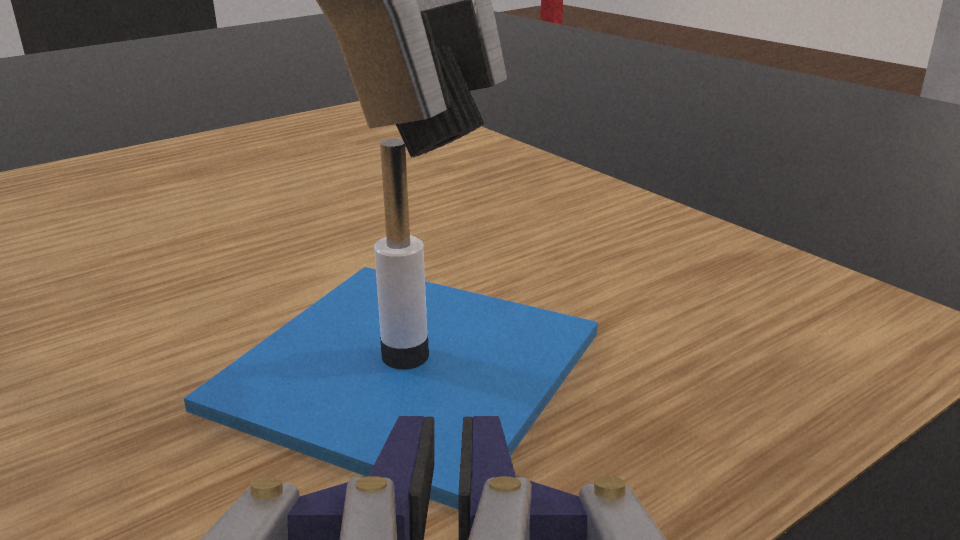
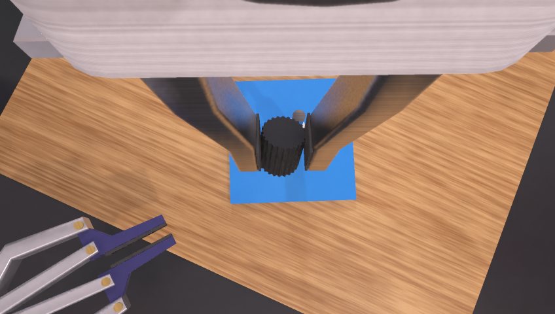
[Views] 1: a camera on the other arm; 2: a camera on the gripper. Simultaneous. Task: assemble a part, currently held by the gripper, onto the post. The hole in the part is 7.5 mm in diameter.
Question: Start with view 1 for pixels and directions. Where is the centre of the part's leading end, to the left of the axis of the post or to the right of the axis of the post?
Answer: Right
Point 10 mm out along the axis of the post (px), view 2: (300, 111)
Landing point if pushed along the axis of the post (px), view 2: (278, 161)
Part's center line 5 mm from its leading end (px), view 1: (439, 122)
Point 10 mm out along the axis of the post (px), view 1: (390, 108)
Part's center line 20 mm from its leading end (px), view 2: (283, 133)
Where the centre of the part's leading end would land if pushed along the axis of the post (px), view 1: (448, 168)
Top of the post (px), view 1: (392, 142)
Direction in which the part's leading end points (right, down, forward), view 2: [-0.11, 0.61, 0.79]

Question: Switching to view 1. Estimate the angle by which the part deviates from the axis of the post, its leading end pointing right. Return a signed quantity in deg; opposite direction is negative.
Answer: 22

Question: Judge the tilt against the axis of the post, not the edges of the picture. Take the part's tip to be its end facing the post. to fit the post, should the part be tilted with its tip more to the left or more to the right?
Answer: left
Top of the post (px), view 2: (299, 116)

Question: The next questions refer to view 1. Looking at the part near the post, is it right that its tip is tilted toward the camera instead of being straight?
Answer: Yes

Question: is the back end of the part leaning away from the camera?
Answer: yes
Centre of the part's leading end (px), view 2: (278, 160)
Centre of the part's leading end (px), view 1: (447, 140)

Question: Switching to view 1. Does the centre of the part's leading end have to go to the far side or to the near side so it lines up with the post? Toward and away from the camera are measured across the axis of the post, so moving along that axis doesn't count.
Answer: Far side
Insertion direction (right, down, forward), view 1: [0.01, 0.89, 0.46]

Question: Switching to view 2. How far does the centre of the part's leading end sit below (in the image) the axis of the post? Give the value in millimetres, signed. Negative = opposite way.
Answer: 25.2
